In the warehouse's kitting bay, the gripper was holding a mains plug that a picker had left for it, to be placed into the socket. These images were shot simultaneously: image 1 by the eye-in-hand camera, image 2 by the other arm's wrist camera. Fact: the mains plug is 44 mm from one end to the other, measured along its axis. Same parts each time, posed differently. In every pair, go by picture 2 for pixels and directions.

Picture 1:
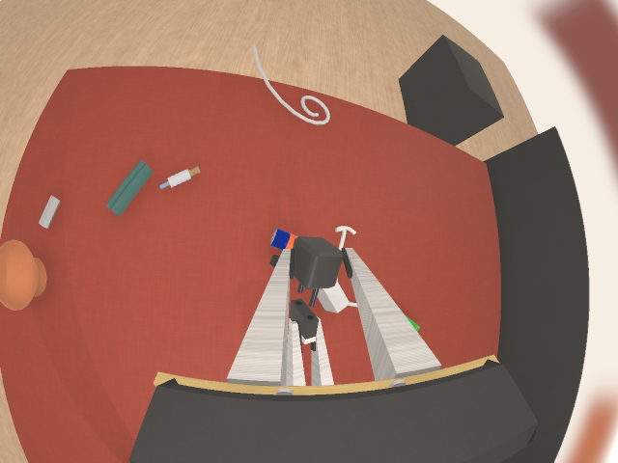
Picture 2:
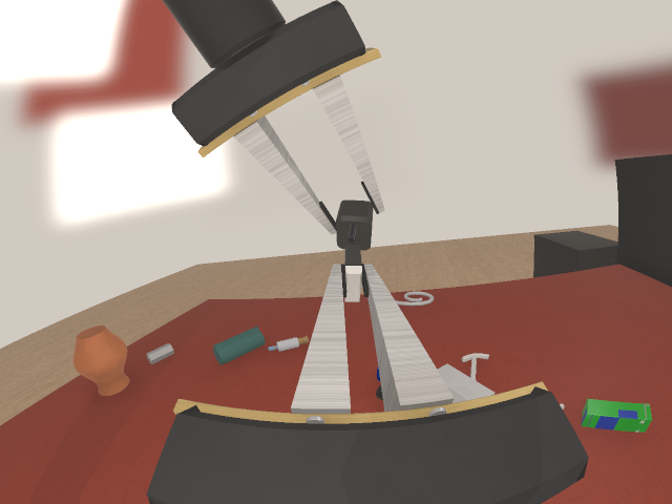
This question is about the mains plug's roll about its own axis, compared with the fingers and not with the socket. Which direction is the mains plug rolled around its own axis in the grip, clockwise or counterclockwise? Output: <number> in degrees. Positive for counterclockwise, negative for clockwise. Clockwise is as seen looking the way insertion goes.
26

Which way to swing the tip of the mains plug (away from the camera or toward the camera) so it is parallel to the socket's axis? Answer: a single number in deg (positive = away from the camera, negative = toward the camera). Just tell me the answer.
1

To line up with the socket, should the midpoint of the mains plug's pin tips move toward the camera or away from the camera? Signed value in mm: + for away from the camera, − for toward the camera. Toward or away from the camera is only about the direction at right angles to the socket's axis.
-0.2

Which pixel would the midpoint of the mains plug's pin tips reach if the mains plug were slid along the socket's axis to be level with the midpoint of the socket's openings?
[351, 261]

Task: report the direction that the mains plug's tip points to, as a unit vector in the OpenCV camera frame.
[-0.15, 0.66, -0.74]

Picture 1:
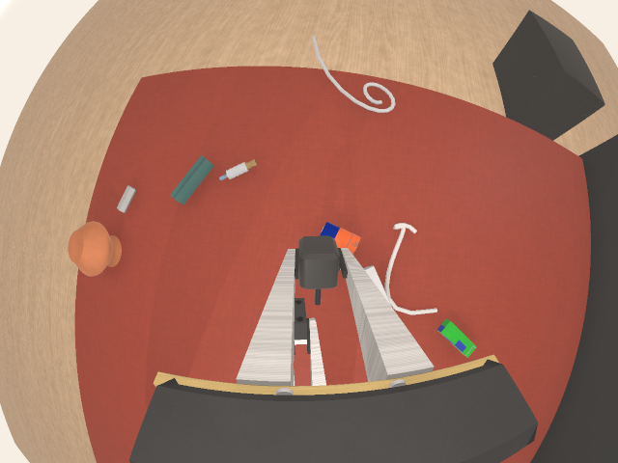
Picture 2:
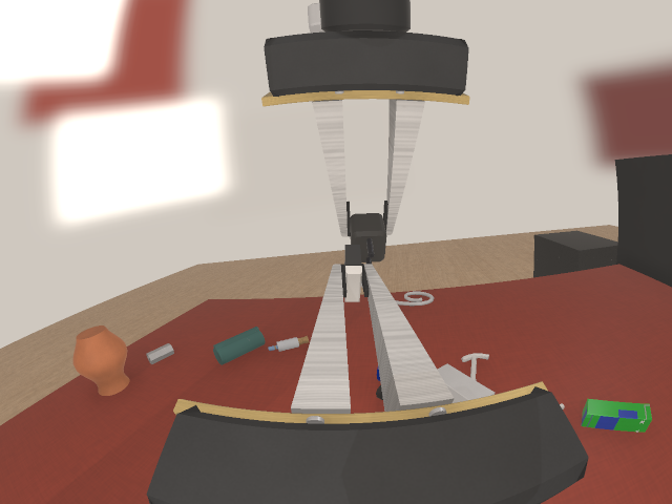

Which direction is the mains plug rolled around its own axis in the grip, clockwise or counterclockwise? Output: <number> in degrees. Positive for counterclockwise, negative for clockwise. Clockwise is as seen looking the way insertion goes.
0

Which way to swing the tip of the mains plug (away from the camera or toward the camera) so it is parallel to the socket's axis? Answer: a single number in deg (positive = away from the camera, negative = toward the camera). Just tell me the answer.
0

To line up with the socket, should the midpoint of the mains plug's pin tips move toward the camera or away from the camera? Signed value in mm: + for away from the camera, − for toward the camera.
-11.2

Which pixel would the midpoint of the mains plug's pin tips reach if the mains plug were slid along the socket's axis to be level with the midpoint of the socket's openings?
[371, 270]

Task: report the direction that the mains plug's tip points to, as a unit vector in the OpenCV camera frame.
[0.00, 0.68, -0.74]

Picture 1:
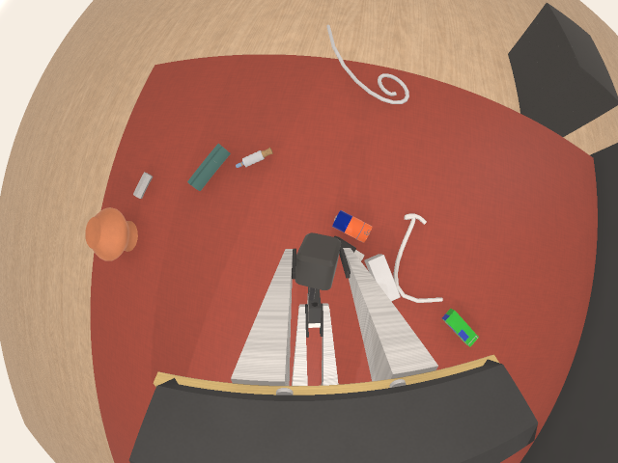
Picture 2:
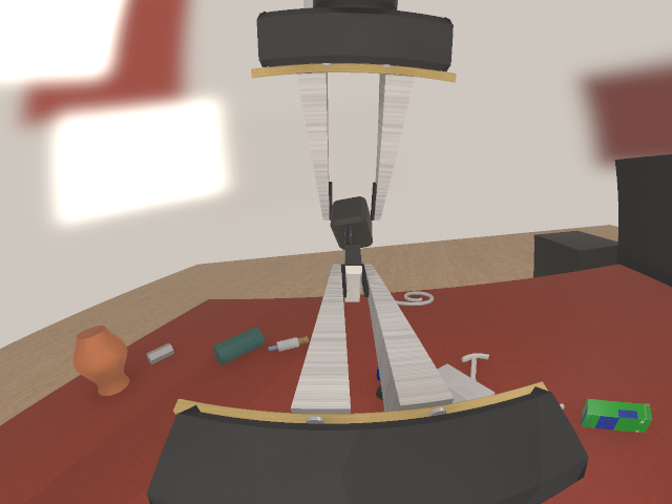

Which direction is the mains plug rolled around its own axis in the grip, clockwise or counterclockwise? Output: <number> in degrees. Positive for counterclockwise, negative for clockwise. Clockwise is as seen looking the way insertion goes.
-16

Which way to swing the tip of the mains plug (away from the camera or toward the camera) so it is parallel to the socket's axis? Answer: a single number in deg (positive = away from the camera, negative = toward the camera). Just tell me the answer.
-7

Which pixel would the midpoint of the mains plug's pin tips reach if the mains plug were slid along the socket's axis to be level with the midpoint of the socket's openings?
[351, 260]

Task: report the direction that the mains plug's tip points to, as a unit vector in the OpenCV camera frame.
[-0.07, 0.76, -0.65]
